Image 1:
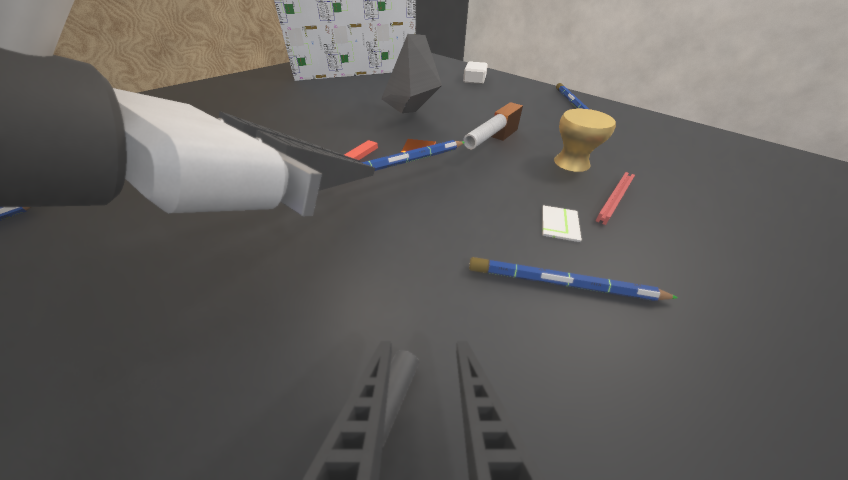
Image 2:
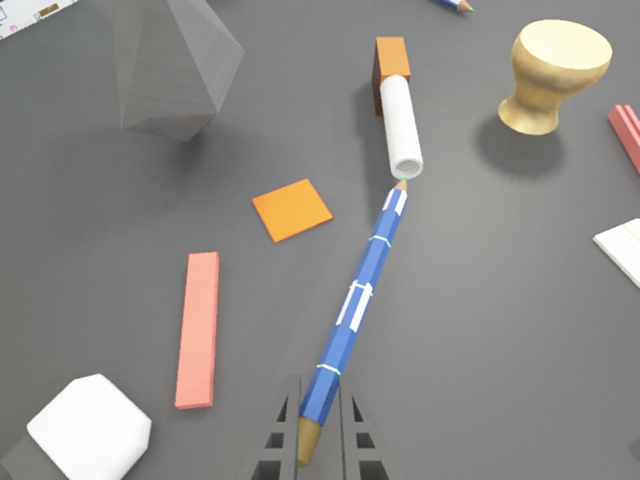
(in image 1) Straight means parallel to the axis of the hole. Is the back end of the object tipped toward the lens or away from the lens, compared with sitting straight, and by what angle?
Away from the lens, 15°

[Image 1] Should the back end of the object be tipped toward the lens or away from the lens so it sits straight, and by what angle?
Toward the lens, 15°

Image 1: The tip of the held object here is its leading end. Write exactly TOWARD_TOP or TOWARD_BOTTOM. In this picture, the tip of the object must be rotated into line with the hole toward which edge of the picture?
TOWARD_TOP

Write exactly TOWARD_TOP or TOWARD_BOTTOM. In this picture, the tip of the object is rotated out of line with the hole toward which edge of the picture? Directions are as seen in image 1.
TOWARD_BOTTOM

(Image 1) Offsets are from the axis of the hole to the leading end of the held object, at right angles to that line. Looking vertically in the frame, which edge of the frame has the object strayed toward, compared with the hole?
The top edge

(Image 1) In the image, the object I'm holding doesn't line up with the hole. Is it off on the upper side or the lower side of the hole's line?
upper
